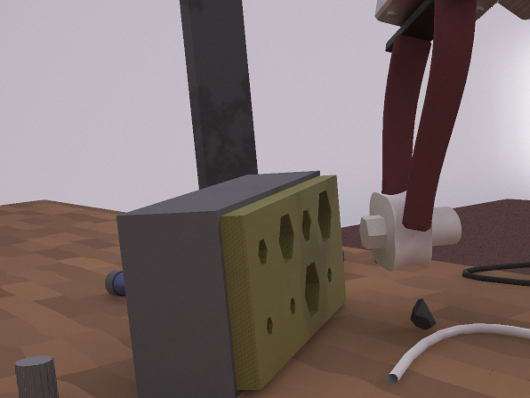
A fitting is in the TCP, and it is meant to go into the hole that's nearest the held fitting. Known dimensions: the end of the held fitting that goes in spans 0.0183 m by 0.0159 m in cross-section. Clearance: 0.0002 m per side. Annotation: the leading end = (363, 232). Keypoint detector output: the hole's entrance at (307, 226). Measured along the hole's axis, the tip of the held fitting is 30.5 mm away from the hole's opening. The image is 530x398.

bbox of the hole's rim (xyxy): [302, 210, 311, 242]
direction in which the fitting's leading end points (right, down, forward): [-0.96, 0.09, -0.26]
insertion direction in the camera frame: [-0.97, 0.04, 0.22]
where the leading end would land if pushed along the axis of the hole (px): (307, 235)
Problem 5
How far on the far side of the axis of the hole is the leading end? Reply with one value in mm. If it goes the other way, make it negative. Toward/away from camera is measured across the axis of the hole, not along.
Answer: 1
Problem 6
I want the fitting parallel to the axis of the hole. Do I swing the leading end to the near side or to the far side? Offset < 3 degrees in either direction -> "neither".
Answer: far side
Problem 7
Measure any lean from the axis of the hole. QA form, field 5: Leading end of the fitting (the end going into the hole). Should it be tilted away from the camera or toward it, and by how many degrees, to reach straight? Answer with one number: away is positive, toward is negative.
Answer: 28°
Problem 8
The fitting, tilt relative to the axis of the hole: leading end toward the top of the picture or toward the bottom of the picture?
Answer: down
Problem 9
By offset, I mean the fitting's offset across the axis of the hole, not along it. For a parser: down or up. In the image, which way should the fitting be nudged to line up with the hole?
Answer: up
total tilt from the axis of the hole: 28 degrees
